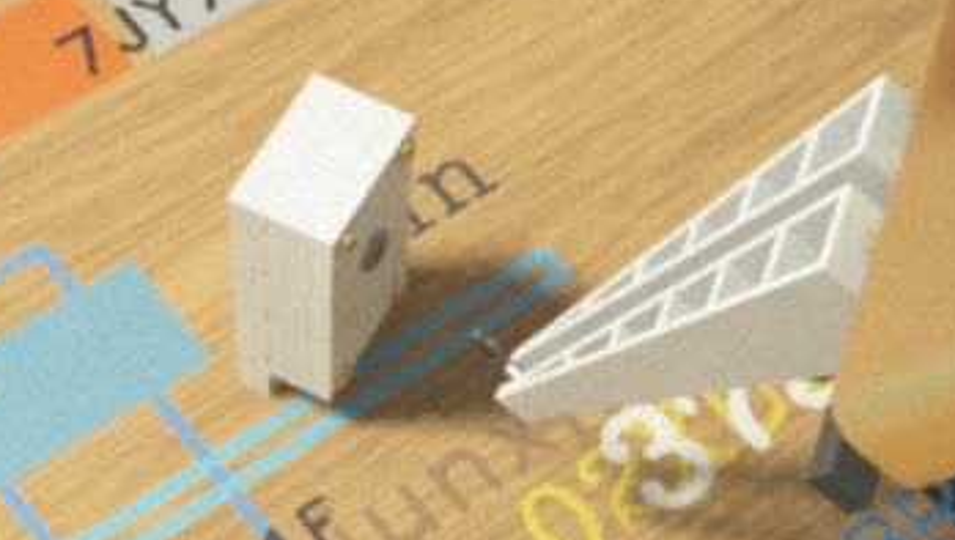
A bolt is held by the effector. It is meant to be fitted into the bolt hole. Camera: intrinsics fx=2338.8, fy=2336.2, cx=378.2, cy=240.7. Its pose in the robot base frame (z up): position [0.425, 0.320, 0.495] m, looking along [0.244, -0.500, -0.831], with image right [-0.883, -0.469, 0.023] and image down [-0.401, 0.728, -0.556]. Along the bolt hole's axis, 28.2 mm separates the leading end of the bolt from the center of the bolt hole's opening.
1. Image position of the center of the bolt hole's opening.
[378, 253]
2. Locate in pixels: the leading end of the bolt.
[476, 334]
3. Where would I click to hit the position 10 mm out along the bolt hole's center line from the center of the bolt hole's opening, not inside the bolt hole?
[418, 270]
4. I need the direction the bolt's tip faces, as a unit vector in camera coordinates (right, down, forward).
[-0.64, -0.64, 0.42]
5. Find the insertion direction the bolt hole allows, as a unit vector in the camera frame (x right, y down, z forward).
[-0.88, -0.40, 0.24]
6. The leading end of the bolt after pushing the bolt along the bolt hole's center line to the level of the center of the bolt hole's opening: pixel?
[365, 283]
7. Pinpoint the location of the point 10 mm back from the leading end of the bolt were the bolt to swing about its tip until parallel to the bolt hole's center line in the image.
[516, 352]
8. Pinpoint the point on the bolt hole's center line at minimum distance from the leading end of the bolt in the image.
[490, 303]
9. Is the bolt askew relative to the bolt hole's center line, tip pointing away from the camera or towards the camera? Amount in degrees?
Unclear from this view: probably between 22.0 degrees towards and 20.0 degrees away. A closer look or another angle would help.
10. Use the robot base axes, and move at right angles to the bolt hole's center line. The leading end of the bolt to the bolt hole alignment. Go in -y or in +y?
-y
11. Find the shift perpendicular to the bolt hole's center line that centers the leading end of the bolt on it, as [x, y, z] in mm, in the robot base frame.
[0.0, -6.5, 3.8]
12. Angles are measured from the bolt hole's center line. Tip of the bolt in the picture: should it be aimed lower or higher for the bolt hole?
lower
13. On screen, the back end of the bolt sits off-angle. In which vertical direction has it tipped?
Down
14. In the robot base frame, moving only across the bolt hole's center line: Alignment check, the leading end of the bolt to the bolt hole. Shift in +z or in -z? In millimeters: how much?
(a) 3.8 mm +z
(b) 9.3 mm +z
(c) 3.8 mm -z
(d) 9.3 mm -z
a
